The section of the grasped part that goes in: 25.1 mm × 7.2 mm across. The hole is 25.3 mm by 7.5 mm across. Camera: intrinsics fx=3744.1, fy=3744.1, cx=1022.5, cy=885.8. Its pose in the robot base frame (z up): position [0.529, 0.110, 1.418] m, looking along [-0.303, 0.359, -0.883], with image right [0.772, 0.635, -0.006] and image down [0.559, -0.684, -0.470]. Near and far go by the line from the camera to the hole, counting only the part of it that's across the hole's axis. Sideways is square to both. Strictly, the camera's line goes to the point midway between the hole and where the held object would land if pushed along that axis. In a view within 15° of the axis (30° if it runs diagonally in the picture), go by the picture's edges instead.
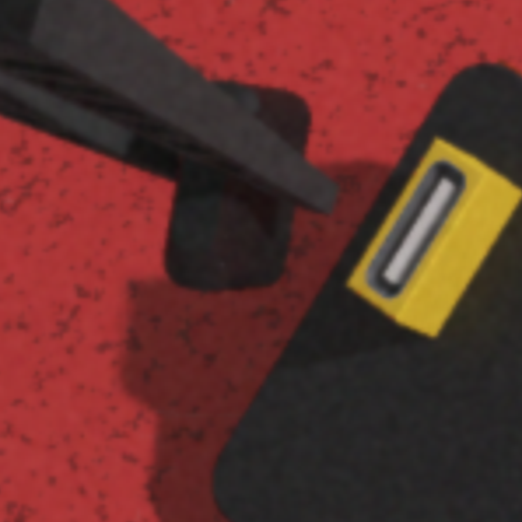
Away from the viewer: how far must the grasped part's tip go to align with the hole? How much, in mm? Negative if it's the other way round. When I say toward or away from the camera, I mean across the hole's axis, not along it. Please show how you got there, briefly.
Leading end at x=277, y=188, hole at x=415, y=229
Gap along the axis ≈ 48.7 mm
Pushed straight in, it lands at x=419, y=253
Its miss has a component of 13.6 px toward the viewer
Scale that way ≈ 4.99 px/mm
Offset = 13.6 / 4.99 = 2.7 mm
Final answer: +2.7
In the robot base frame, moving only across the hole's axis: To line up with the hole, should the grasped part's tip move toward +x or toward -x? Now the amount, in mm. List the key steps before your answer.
Move toward the bottom of the picture ≈ -3.6 mm, along [0.15, -0.85, -0.50]
Move away from the viewer ≈ 2.7 mm, along [-0.99, -0.13, -0.08]
x: -3.6 × 0.15 + 2.7 × -0.99 = -3.2 mm
Final answer: 3.2 mm -x
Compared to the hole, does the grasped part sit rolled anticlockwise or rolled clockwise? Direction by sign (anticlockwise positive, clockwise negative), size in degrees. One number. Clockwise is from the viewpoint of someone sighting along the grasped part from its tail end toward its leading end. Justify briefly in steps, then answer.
Across its leading end, its midline runs from x=263, y=264 to x=291, y=112
Matched to the hole, that would run from x=238, y=254 to x=316, y=122
So it's rolled about 20° anticlockwise
Final answer: +20
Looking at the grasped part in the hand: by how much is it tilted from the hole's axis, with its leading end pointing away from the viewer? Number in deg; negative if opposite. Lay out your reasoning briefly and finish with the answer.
Leading end at x=277, y=188
30 mm back along its center line: x=232, y=187
If it were straight, that would be at x=178, y=143
The difference has a component of 59.4 px toward the viewer
At about 5.51 px/mm, that's 59.4 / 5.51 = 10.8 mm
Its tail end leans asin(10.8 / 30) = 21° that way, so its leading end points away from the viewer
Final answer: +21
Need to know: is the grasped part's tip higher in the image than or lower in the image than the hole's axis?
Lower
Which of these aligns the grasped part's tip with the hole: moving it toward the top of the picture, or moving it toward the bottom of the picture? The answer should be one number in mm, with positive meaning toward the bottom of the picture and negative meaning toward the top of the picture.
-3.6
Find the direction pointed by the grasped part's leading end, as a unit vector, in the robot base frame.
[-0.37, 0.50, -0.79]
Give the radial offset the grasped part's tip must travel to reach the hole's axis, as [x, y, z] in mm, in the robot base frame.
[-3.2, 2.7, 1.6]
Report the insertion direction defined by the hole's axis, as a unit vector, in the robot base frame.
[0.00, 0.51, -0.86]
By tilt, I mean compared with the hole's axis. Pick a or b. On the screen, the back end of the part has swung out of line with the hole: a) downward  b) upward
a
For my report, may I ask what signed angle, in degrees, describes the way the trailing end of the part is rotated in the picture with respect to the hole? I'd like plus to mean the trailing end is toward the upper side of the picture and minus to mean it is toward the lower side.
-5°
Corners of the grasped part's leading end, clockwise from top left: x=269, y=107, x=312, y=116, x=285, y=269, x=242, y=259
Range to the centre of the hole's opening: 67.7 cm
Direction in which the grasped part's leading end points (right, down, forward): [0.04, -0.18, 0.98]
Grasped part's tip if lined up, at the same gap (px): x=273, y=162
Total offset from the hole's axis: 4.5 mm
